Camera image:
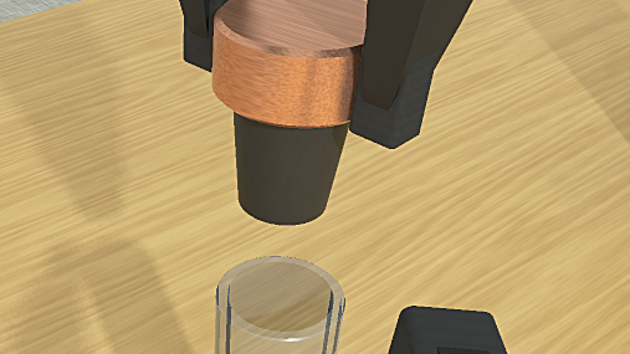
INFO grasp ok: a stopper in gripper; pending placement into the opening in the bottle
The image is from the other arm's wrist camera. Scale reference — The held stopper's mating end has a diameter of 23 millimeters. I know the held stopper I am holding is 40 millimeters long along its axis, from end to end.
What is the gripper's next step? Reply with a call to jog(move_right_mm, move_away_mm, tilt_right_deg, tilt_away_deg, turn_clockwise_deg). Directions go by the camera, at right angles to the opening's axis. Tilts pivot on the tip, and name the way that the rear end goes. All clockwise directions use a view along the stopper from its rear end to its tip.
jog(1.4, -9.2, -1, -1, 0)
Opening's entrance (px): (280, 294)
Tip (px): (282, 199)
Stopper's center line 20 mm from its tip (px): (291, 115)
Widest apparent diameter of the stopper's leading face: 88 px
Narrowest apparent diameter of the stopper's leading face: 48 px
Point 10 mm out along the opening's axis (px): (283, 259)
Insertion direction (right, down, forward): [0.01, 0.77, 0.64]
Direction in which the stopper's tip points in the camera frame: [-0.01, 0.77, 0.63]
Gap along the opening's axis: 18.9 mm
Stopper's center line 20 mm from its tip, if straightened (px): (289, 116)
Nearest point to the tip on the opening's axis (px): (286, 225)
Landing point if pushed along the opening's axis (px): (276, 268)
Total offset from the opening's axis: 9.3 mm
